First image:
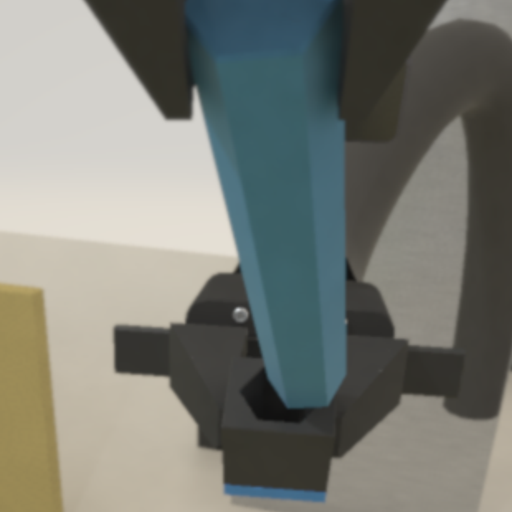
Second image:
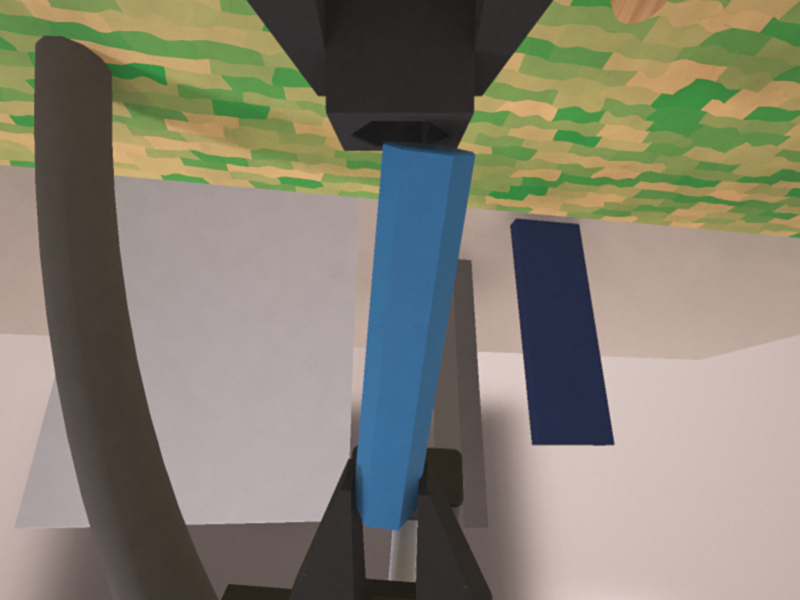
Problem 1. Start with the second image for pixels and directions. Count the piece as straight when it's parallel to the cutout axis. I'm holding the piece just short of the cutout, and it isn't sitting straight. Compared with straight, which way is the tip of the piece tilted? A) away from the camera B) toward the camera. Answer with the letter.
B
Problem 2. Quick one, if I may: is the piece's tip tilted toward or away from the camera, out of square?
Toward
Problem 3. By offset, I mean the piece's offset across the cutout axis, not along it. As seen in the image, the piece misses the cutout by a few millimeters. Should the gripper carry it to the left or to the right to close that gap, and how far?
To the left, 6 mm
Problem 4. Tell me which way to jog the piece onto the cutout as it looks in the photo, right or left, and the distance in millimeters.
Left, 6 millimeters
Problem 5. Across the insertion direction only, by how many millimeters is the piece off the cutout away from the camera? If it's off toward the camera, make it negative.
-3 mm
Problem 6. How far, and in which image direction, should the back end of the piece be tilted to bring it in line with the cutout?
6.6° to the right
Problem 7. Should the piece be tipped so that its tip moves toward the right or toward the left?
Its tip should move toward the left.
